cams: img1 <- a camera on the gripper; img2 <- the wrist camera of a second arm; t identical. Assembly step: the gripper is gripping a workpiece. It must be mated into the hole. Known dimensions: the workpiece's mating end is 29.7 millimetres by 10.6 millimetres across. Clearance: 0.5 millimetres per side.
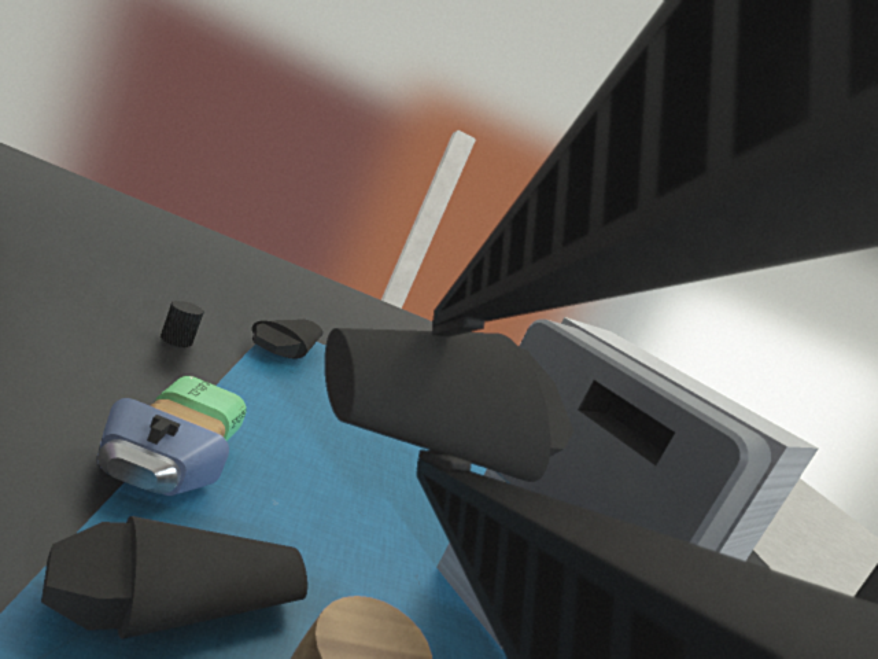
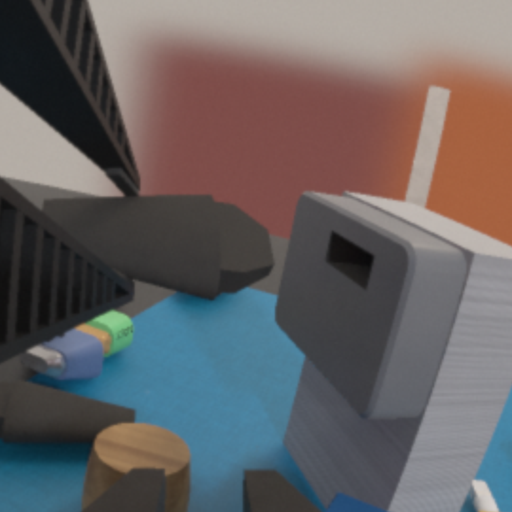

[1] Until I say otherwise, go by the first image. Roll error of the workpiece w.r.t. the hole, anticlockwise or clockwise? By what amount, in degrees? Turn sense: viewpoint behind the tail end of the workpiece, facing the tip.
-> Clockwise, 31°

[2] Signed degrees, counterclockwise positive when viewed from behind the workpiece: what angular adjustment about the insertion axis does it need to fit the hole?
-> +31

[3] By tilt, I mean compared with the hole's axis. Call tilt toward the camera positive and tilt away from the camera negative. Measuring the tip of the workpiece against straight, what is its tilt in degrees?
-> +3°

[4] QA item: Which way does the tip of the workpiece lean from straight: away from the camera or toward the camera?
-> The tip leans 3° toward the camera.

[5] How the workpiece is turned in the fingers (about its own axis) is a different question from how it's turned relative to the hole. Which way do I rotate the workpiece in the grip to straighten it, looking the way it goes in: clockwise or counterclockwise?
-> clockwise

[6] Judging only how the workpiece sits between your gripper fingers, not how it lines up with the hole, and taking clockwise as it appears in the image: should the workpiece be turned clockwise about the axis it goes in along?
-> Yes

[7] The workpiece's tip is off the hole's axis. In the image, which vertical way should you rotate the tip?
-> Up

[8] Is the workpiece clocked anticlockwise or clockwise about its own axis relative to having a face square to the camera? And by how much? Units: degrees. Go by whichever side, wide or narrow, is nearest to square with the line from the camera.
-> Anticlockwise, 35°

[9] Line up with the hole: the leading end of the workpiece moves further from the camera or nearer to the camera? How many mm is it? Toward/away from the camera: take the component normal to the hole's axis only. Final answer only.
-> Nearer, 6.9 mm

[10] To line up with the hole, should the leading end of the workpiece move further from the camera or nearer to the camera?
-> Nearer
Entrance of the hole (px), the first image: x=623, y=420
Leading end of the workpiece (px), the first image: x=556, y=410
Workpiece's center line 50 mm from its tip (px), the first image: x=423, y=387
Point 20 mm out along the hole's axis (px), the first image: x=588, y=417
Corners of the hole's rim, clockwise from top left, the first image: x=593, y=379, x=675, y=432, x=655, y=466, x=577, y=409
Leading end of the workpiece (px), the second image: x=268, y=252
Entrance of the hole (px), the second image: x=348, y=258
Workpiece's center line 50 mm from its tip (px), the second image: x=113, y=233
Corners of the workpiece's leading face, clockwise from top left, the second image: x=268, y=229, x=274, y=264, x=269, y=275, x=262, y=240
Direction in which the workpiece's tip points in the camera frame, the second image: [0.97, 0.09, 0.23]
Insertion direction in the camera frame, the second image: [0.96, 0.05, 0.29]
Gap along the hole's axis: 25.7 mm
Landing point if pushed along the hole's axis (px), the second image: x=337, y=259
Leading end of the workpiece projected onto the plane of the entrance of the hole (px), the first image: x=603, y=415

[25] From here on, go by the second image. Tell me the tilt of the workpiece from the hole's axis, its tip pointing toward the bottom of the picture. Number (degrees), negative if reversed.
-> 2

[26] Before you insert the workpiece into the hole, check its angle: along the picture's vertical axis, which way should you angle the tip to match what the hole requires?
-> Up
